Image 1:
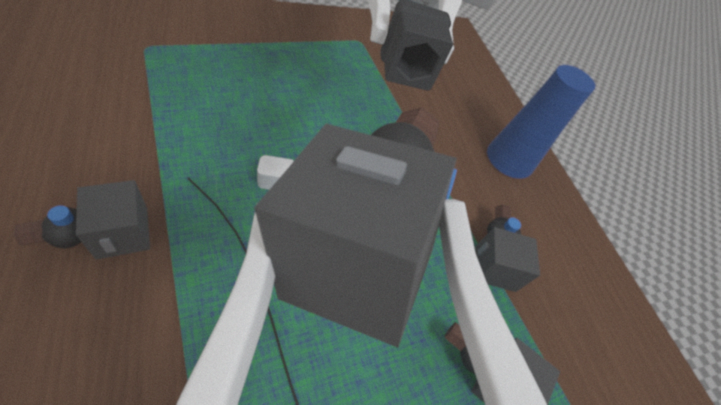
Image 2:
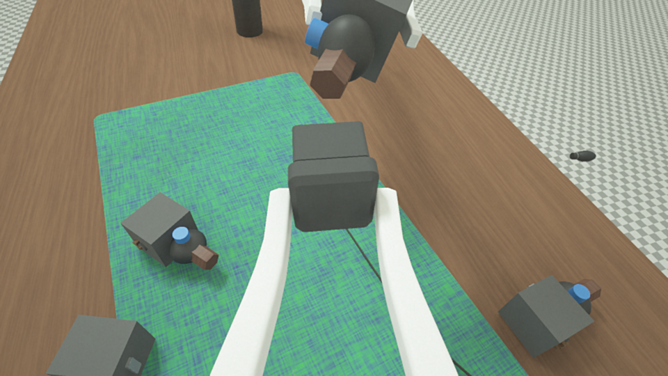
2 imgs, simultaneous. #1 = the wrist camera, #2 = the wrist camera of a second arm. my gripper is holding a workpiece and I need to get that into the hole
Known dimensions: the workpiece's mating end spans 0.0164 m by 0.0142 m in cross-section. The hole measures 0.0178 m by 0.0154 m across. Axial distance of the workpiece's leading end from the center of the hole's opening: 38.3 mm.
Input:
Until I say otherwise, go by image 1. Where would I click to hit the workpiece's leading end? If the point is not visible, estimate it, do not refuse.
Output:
(419, 125)
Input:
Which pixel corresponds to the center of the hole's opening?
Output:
(418, 62)
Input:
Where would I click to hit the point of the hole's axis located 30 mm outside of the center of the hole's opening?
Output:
(425, 108)
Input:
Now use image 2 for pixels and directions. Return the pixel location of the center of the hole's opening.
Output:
(328, 150)
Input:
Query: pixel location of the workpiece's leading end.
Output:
(326, 85)
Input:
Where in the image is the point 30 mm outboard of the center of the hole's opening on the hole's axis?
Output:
(321, 94)
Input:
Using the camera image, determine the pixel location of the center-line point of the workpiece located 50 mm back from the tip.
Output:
(360, 23)
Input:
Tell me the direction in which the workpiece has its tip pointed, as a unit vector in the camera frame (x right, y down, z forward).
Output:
[-0.32, 0.76, -0.56]
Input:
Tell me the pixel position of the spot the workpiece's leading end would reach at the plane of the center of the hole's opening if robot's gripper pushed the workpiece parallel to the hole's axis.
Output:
(335, 153)
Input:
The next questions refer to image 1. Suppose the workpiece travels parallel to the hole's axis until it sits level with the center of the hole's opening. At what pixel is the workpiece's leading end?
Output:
(411, 64)
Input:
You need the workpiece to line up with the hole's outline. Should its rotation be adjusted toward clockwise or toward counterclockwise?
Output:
It should be adjusted toward clockwise.
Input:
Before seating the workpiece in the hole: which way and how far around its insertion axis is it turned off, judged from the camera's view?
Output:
counterclockwise 15.4°
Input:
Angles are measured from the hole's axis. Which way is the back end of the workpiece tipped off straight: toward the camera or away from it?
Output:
The back end is tipped toward the camera.
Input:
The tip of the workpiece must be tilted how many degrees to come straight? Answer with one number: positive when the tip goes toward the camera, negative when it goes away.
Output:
+13.3°
